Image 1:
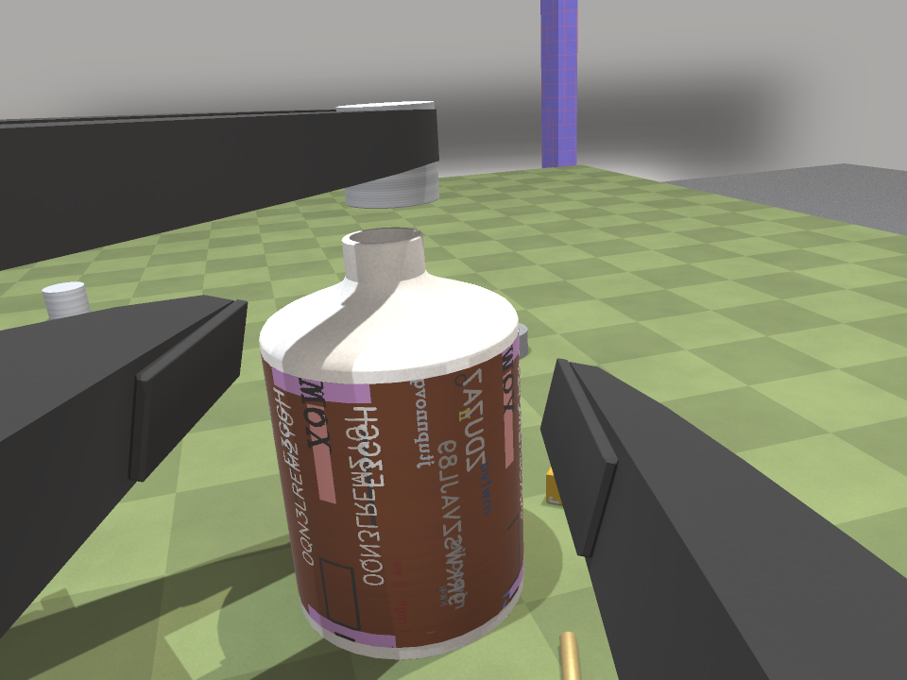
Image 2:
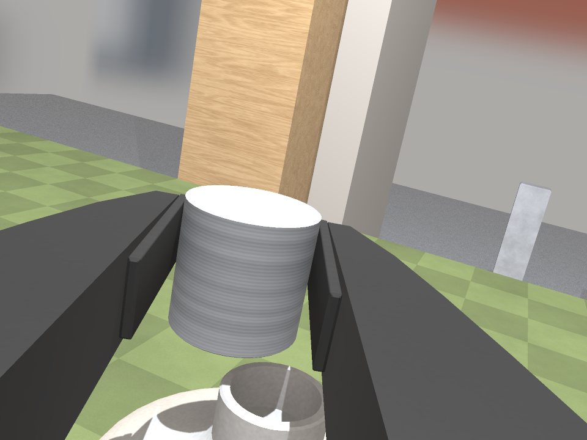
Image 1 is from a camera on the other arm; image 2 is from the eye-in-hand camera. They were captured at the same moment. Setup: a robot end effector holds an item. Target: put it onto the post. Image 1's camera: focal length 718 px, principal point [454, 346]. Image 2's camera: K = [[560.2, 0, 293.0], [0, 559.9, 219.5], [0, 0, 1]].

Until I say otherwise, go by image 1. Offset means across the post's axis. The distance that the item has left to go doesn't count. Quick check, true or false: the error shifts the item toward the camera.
False
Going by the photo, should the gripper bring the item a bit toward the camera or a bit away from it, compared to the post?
A bit toward the camera, 14.5 mm.
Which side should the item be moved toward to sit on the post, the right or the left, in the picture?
left
